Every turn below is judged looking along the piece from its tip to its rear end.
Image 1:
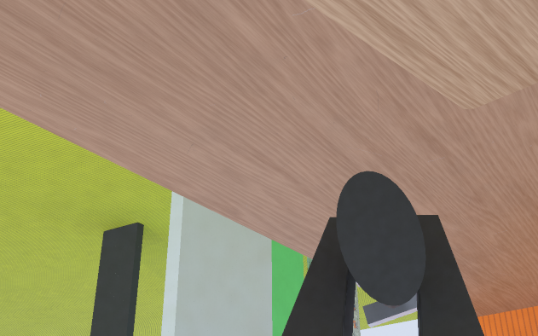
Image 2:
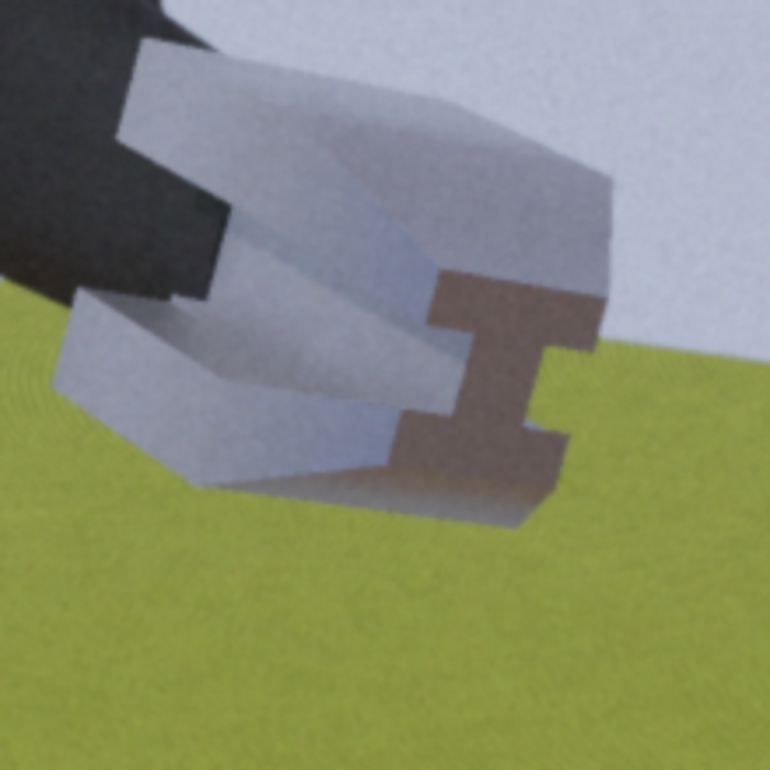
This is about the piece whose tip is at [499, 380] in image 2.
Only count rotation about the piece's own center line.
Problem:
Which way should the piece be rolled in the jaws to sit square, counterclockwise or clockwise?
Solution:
Counterclockwise
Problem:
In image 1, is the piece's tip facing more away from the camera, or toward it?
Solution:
Away
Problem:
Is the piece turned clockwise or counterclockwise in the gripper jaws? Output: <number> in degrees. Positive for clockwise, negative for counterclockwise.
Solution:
17
